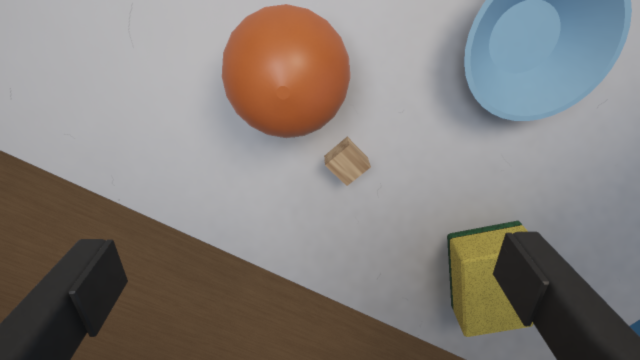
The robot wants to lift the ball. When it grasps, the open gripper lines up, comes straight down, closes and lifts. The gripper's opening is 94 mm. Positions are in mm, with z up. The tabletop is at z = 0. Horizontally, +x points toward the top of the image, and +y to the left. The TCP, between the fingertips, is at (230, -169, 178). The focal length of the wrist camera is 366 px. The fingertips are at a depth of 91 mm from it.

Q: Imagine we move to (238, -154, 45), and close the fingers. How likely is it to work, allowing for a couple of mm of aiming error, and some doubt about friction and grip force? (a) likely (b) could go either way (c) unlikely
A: a

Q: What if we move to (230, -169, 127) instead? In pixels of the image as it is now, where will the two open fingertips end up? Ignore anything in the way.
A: (183, 164) and (436, 161)

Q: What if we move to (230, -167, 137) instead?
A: (168, 179) and (440, 175)

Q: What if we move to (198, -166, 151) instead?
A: (171, 276) and (435, 271)
